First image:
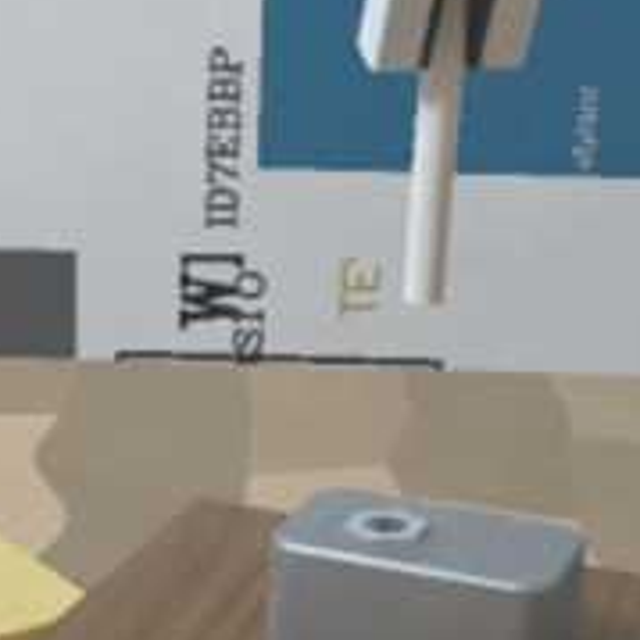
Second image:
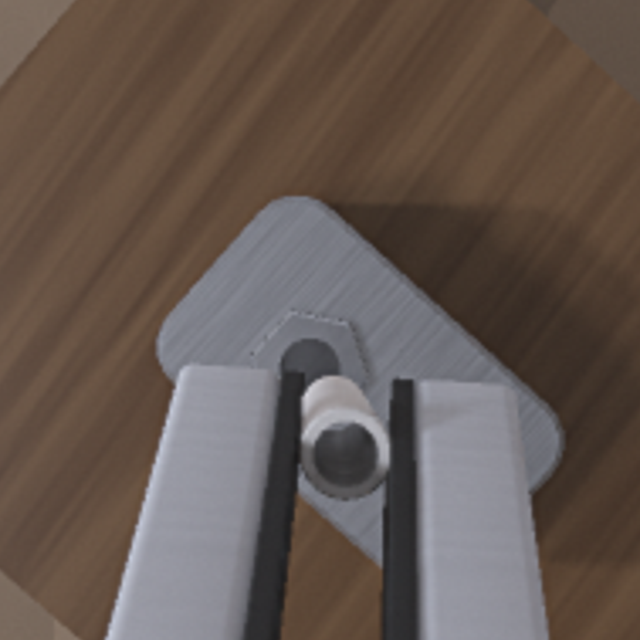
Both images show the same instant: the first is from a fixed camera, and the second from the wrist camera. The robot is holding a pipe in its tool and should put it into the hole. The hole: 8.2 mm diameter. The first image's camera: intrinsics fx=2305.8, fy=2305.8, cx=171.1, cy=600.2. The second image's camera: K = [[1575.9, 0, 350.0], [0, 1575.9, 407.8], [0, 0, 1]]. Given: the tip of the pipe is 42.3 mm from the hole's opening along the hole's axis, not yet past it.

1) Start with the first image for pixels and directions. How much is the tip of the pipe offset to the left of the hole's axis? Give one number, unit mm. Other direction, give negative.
-4.1
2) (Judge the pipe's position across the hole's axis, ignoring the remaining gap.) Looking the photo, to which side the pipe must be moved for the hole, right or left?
Left
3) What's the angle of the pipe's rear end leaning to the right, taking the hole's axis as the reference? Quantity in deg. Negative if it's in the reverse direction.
1
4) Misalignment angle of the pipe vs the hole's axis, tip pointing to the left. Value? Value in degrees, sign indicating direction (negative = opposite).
1
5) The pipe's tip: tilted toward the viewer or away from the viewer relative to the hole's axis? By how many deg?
Toward, 2 deg
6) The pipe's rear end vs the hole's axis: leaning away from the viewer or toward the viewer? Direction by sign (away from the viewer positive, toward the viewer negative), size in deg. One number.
2
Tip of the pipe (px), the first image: (423, 299)
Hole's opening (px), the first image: (386, 524)
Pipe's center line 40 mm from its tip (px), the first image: (441, 66)
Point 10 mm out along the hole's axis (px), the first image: (389, 472)
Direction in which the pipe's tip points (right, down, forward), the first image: [-0.04, 0.93, 0.38]
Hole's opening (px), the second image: (309, 368)
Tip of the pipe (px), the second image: (334, 408)
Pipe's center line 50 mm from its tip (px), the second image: (344, 449)
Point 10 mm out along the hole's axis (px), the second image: (307, 373)
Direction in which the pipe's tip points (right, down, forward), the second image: [-0.03, -0.06, 1.00]
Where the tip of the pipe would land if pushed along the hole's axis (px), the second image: (338, 378)
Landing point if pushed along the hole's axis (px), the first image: (409, 525)
